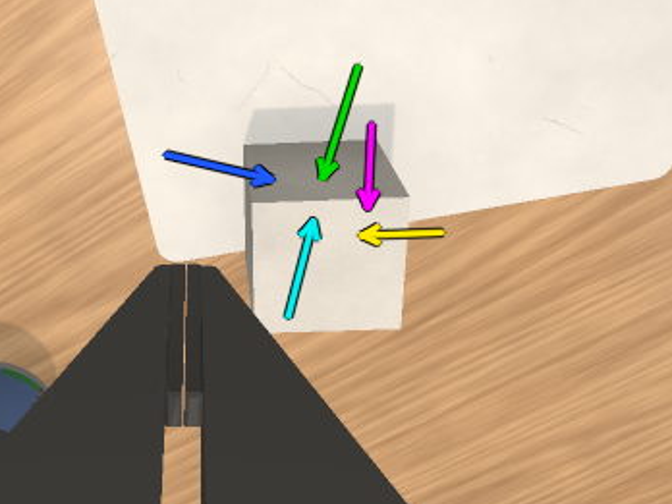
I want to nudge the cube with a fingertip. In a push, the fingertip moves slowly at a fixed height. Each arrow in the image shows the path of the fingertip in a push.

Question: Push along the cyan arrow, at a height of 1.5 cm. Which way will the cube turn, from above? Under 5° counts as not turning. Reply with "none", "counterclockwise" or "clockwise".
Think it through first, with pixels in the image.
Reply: The push goes from (288, 316) to (313, 221).
In the image, it goes mostly up.
The center of mass is at (317, 232). Projected to the push's height, it's at (313, 215).
The push's line passes through the center of mass.
Pushing up, through the center of mass, slides it with almost no turn.
Answer: none
